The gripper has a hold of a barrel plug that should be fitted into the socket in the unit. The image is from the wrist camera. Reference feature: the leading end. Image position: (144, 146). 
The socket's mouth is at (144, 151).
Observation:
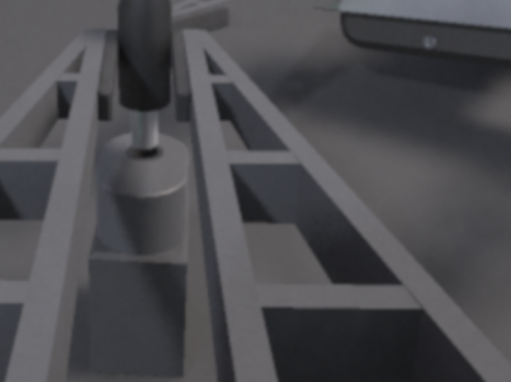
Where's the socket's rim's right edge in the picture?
(158, 152)

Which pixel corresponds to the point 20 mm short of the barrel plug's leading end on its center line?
(144, 61)

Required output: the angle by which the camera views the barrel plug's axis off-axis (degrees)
61

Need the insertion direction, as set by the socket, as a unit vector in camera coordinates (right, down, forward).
[-0.01, 0.95, 0.33]

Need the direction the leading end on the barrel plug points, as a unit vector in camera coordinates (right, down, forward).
[0.00, 0.94, 0.35]

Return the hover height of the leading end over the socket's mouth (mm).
2.0

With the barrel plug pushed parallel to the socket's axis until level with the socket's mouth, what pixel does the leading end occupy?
(144, 154)

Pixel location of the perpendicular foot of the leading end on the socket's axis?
(145, 143)

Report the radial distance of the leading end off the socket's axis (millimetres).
1.2
